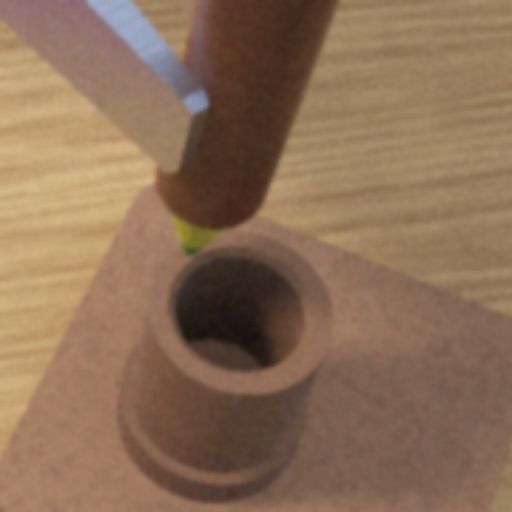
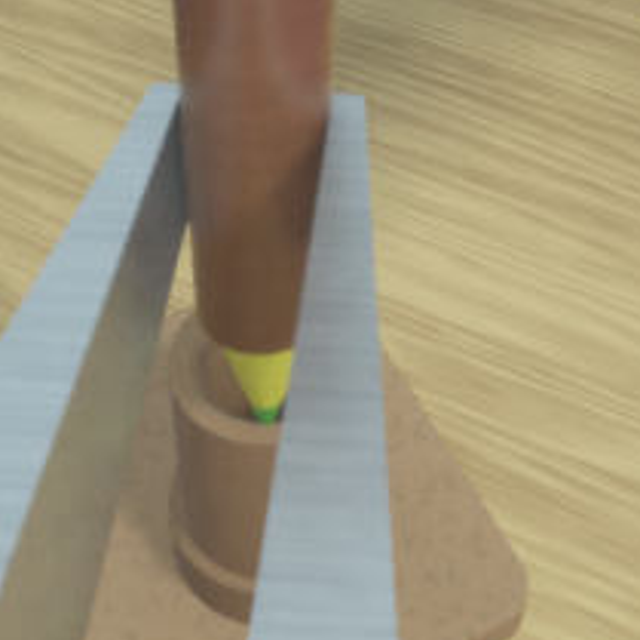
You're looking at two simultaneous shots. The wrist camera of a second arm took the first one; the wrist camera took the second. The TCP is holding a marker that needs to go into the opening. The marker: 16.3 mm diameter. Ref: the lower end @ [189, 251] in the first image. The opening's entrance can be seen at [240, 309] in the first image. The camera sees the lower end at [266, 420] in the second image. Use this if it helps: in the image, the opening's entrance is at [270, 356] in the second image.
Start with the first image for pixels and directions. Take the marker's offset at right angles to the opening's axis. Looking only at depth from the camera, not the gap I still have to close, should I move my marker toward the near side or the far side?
Toward the near side.
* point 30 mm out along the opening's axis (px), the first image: [272, 210]
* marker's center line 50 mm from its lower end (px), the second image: [257, 120]
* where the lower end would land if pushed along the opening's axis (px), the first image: [188, 257]
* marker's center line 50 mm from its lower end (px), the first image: [244, 70]
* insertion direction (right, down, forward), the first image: [0.04, 0.56, 0.83]
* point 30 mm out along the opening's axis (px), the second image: [266, 201]
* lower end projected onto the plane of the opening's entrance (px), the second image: [266, 429]
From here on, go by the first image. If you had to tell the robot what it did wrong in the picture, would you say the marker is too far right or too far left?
I'd say it's too far left.
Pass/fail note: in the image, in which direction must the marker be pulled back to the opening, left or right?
Right
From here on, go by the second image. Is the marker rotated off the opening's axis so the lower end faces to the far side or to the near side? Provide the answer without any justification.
near side
